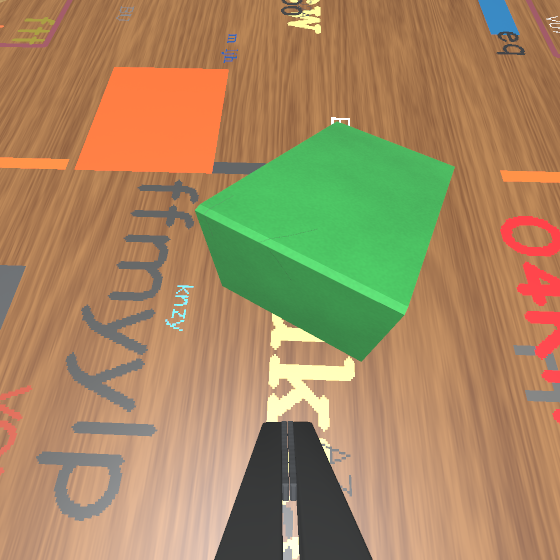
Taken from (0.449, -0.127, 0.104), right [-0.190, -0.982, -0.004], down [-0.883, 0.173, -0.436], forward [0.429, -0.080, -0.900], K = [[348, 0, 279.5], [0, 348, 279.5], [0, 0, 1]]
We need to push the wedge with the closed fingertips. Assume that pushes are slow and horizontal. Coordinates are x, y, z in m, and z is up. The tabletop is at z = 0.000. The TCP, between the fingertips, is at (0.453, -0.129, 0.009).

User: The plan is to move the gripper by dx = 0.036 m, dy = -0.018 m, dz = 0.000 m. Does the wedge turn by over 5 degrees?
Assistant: No.

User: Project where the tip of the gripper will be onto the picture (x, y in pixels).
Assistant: (321, 288)

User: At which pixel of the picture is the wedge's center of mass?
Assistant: (337, 226)

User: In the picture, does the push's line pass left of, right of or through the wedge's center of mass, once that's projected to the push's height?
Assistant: Through it
